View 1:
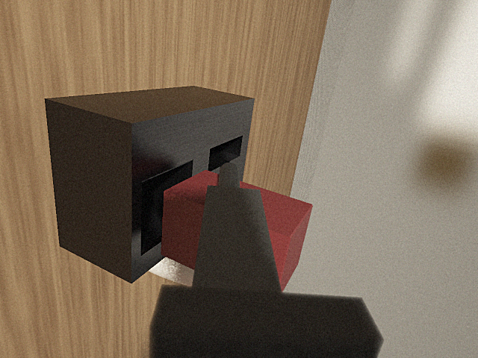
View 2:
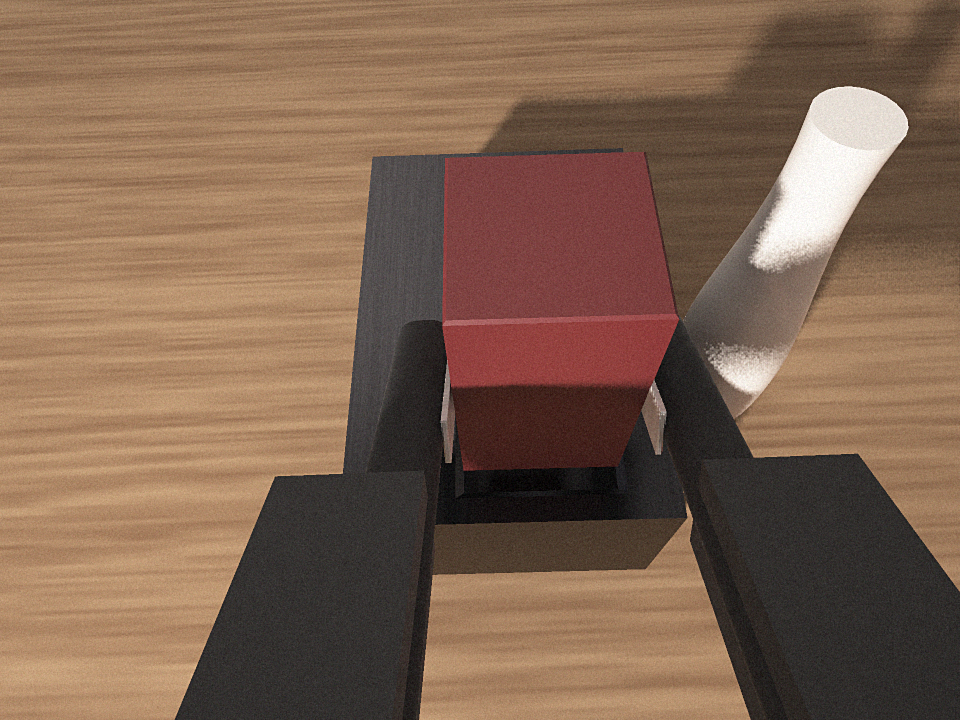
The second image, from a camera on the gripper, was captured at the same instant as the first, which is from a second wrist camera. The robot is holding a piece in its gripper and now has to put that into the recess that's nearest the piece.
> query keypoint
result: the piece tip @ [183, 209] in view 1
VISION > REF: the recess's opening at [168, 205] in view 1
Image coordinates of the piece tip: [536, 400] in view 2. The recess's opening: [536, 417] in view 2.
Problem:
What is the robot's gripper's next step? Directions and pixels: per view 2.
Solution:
It's lined up and straight, so guide it straight in.
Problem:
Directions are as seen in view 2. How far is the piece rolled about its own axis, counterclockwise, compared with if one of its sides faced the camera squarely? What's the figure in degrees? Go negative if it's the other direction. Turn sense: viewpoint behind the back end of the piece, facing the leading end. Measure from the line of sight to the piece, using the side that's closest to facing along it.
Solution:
8
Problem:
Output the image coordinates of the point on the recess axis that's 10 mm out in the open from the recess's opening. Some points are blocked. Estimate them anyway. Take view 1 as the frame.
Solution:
[183, 210]
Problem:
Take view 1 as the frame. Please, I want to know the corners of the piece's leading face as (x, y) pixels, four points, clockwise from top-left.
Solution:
[163, 191], [203, 170], [198, 224], [160, 252]
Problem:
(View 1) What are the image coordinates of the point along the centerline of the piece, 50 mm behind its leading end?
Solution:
[269, 243]
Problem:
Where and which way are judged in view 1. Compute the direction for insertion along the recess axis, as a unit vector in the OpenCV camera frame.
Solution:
[-0.89, -0.28, 0.37]
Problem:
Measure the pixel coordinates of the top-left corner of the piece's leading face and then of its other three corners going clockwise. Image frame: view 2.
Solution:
[465, 343], [599, 339], [614, 465], [466, 469]
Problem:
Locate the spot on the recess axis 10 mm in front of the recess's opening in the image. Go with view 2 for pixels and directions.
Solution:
[538, 400]
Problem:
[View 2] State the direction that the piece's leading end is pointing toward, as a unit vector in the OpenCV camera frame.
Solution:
[0.02, 0.49, 0.87]
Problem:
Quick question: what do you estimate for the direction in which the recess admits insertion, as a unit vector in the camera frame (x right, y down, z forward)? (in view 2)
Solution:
[0.02, 0.49, 0.87]
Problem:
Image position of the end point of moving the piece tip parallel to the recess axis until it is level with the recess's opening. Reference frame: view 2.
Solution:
[534, 417]
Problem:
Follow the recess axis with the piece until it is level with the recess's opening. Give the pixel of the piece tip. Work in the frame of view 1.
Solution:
[168, 204]
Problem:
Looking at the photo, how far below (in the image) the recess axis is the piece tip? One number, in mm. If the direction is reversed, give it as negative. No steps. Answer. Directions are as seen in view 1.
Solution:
-0.5
